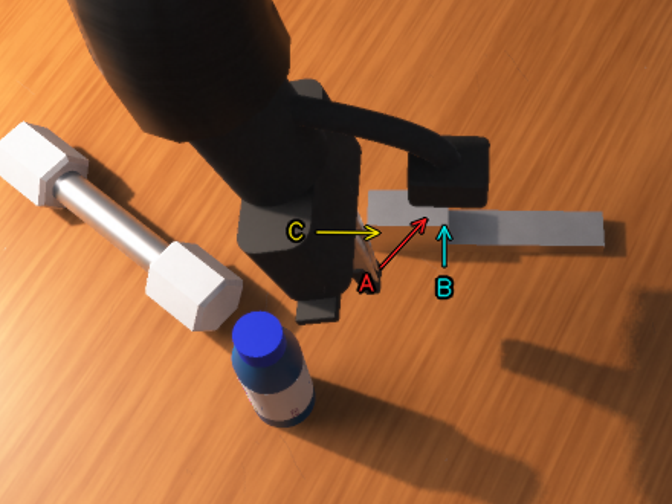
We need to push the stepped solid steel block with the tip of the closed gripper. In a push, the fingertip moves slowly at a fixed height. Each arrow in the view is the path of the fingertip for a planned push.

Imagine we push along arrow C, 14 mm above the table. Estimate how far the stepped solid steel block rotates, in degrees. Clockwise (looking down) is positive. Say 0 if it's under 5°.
0
